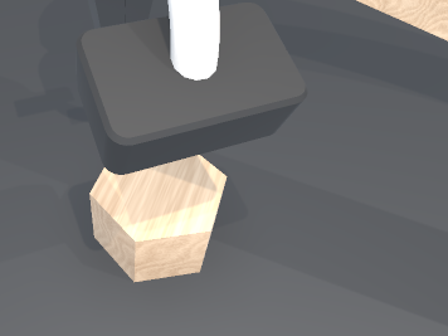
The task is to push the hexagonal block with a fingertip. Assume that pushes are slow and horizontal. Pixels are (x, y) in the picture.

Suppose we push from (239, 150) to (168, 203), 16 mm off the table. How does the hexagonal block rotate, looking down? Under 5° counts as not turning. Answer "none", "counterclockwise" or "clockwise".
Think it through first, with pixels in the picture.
In the picture, it goes mostly left.
The center of mass is at (157, 208). Projected to the push's height, it's at (157, 213).
The push's line passes through the center of mass.
Pushing left, through the center of mass, slides it with almost no turn.
Answer: none
